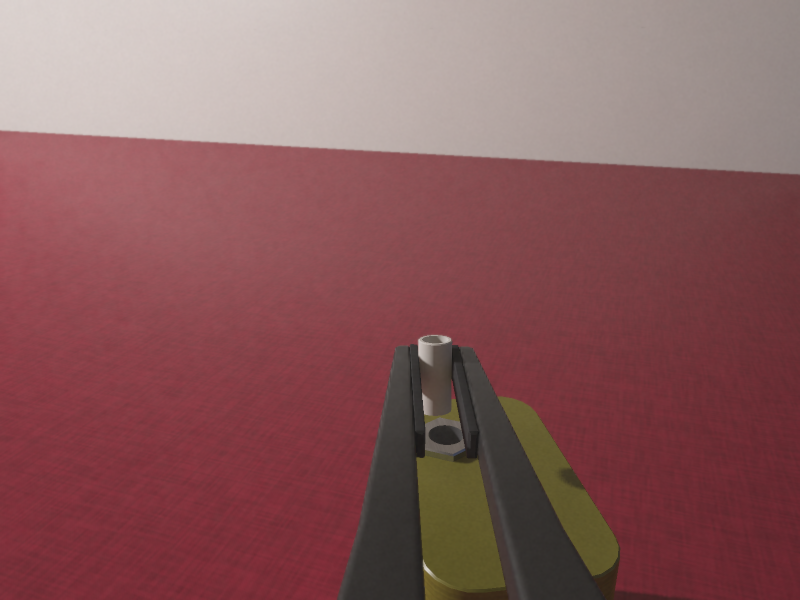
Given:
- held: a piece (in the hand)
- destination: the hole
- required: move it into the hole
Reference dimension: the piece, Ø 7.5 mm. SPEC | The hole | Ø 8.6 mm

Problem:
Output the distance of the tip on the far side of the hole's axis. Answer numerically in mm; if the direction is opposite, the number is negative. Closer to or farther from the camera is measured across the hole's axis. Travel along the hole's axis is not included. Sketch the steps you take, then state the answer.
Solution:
Tip at (434, 409), hole at (445, 434)
Gap along the axis ≈ 12.5 mm
Pushed straight in, it lands at (433, 455)
Its miss has a component of 21.4 px closer to the camera
Scale that way ≈ 2.4 px/mm
Offset = 21.4 / 2.4 = 8.9 mm
=> -8.9
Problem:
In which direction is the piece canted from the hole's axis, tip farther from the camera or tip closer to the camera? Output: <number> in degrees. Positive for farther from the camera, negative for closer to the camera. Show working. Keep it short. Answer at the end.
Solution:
Tip at (434, 409)
10 mm back along its center line: (435, 367)
If it were straight, that would be at (435, 369)
The difference has a component of 3.2 px farther from the camera
At about 2.11 px/mm, that's 3.2 / 2.11 = 1.5 mm
Its rear end leans asin(1.5 / 10) = 9° that way, so its tip points closer to the camera
=> -9
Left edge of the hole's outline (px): (428, 434)
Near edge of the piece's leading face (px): (434, 415)
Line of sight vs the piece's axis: 68°
